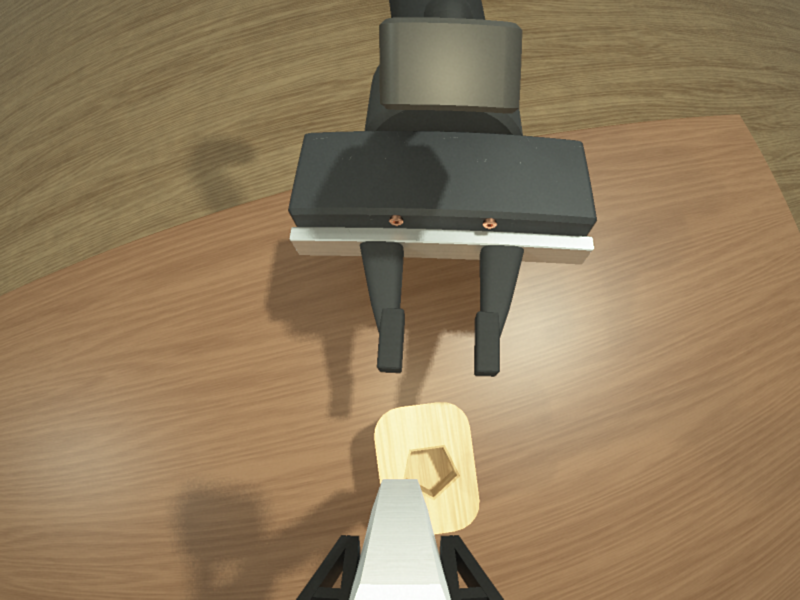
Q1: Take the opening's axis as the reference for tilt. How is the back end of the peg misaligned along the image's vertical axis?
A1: Tilted down
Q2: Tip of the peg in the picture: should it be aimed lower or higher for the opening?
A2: lower
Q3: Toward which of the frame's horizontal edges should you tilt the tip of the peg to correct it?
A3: Toward the bottom edge
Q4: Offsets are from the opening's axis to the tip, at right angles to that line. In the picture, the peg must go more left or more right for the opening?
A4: More right
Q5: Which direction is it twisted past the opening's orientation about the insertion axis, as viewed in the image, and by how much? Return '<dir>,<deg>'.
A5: clockwise,7
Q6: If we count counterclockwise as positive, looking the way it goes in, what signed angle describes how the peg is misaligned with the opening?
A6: -7°
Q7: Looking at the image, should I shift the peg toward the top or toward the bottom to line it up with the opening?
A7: Shift it toward the top of the image.
